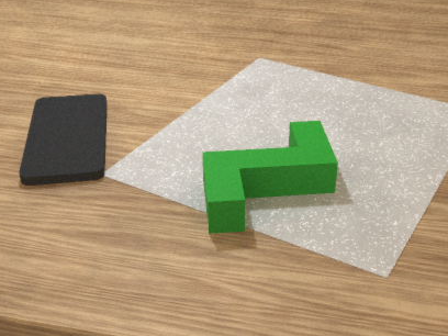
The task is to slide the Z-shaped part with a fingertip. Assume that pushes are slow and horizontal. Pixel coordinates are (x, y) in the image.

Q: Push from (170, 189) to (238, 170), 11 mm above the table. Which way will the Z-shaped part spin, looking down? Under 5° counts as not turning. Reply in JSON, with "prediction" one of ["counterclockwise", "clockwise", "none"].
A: {"prediction": "clockwise"}

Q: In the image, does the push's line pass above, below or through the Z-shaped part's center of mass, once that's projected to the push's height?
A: Above it

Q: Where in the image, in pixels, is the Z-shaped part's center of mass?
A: (269, 172)

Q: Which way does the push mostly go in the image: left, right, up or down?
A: right
